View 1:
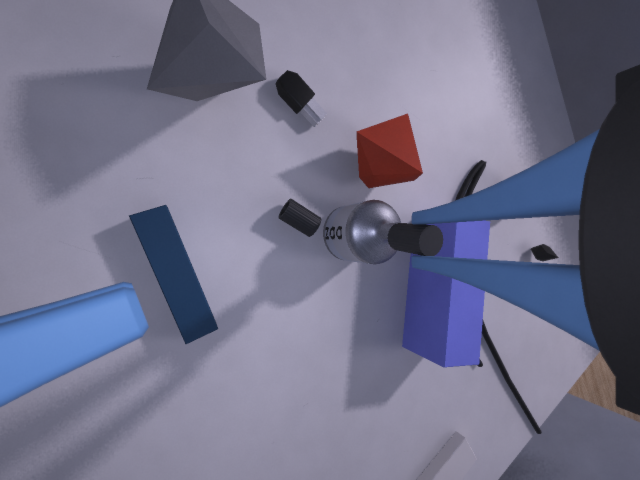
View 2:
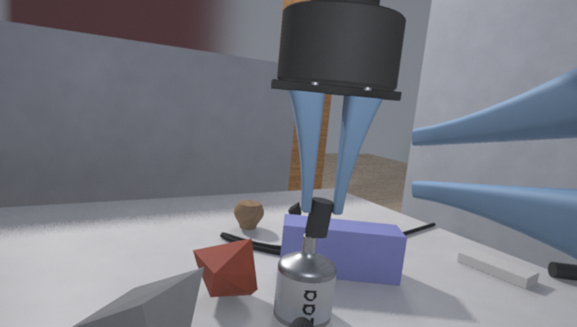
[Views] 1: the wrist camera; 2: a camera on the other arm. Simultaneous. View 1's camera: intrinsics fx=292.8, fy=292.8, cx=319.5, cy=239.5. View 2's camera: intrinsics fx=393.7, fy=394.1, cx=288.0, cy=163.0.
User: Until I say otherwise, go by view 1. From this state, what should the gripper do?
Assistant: Tilt the grasped cap's back end 5.7° toward the top of the picture, pivoting on its leading end. Move the grasped cap 3.3 mm toward the top of the picture and 1.6 mm to the far side. Then push it straight on.

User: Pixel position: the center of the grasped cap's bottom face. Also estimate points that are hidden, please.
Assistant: (398, 236)

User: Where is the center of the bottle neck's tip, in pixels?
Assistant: (398, 231)

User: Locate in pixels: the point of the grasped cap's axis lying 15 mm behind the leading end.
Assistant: (416, 239)

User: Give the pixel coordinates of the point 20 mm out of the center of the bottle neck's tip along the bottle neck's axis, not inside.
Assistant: (423, 230)

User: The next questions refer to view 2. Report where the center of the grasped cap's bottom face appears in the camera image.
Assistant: (315, 234)

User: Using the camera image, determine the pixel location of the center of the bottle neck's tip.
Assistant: (310, 235)

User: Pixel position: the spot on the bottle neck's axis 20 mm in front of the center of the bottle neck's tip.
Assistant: (313, 208)

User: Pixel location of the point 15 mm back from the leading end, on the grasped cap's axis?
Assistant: (319, 214)

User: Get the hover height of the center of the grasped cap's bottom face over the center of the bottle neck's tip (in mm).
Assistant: 1.8

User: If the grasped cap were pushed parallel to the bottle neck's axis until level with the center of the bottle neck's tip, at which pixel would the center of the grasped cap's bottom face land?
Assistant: (315, 236)

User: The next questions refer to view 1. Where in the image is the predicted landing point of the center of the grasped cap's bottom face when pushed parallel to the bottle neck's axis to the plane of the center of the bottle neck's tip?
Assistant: (396, 236)
